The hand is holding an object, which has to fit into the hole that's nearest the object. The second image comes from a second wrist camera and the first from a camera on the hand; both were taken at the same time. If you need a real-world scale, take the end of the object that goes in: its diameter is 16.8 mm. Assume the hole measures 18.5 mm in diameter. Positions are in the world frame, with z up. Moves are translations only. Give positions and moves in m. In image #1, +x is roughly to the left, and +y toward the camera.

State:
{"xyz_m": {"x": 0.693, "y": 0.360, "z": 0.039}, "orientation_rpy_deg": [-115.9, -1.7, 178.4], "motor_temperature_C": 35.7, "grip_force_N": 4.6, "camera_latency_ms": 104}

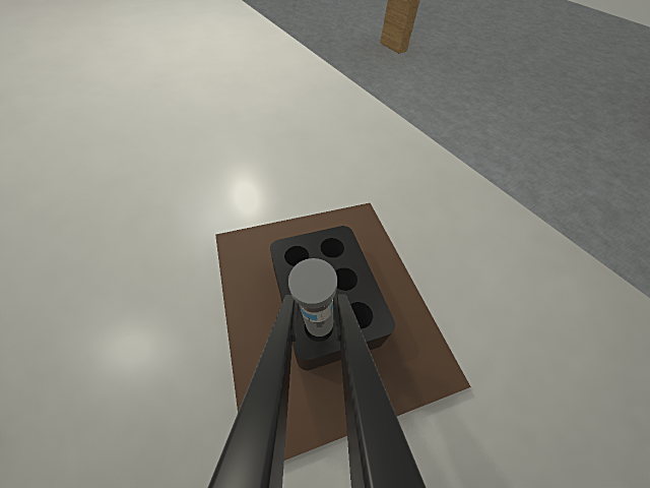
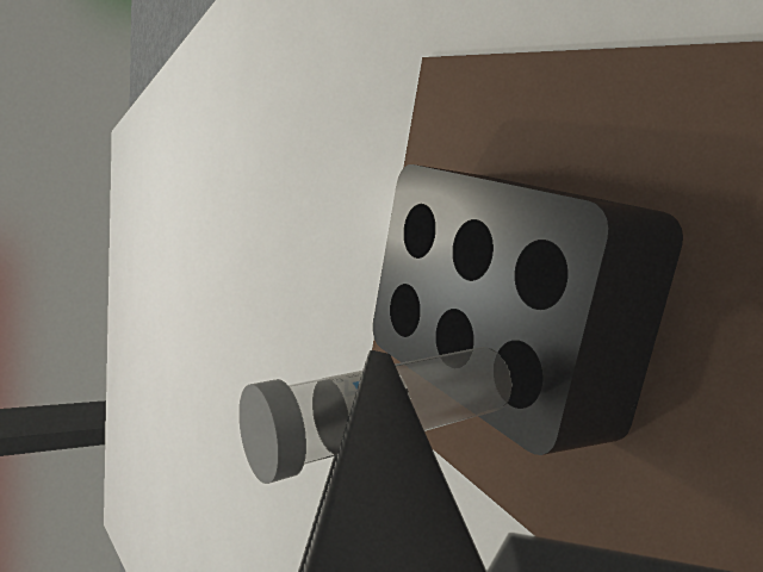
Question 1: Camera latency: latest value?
104 ms
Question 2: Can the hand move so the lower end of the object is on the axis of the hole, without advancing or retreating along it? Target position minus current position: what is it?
{"x": 0.000, "y": -0.001, "z": 0.000}
